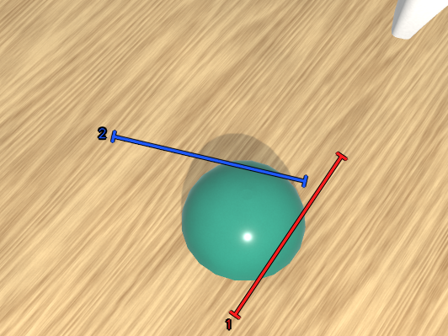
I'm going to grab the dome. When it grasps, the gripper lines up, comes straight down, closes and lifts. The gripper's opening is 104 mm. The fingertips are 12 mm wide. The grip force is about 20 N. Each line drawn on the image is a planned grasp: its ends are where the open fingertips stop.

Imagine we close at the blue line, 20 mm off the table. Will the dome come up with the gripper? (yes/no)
no
